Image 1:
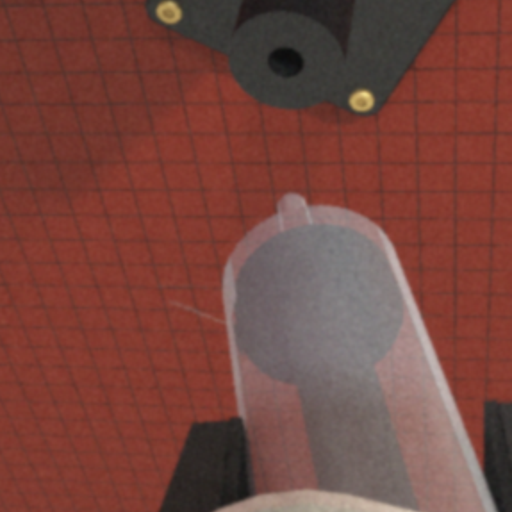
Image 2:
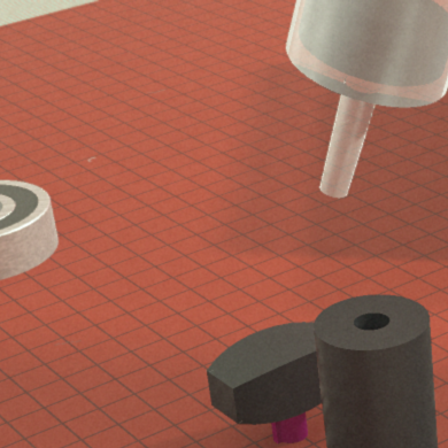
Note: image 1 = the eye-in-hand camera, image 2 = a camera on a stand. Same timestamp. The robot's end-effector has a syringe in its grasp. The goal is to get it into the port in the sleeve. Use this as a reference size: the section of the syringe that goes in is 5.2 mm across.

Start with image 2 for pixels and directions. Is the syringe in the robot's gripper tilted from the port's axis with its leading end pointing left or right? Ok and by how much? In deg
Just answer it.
18.2° left
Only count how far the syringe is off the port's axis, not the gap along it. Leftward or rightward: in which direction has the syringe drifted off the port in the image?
Leftward
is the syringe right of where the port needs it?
no
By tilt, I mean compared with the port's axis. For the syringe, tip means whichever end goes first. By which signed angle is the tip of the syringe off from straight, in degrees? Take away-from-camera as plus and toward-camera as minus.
+7.1°
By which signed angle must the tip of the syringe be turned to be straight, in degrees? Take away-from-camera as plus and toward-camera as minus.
-7.1°
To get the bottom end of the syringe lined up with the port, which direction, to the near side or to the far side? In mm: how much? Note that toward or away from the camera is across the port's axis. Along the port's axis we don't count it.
6.8 mm to the far side
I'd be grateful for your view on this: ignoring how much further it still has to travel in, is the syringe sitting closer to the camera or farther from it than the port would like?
closer
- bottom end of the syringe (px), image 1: (291, 205)
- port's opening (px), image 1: (285, 62)
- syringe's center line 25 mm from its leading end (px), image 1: (316, 302)
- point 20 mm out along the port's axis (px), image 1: (268, 141)
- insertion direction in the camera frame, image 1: [0.11, -0.70, 0.70]
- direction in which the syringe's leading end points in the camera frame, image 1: [-0.14, -0.53, 0.84]
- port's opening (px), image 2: (371, 321)
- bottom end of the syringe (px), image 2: (333, 190)
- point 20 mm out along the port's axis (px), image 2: (361, 206)
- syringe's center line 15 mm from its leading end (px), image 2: (358, 100)
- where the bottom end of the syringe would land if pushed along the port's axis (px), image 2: (348, 344)
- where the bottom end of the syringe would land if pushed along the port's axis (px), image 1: (311, 98)
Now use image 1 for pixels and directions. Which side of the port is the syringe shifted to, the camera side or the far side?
The far side, 6.0 mm.
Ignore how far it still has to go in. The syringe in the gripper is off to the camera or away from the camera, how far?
Away from the camera, 6.0 mm.
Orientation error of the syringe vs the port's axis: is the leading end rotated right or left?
left
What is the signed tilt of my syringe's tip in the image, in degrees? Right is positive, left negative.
-12.1°
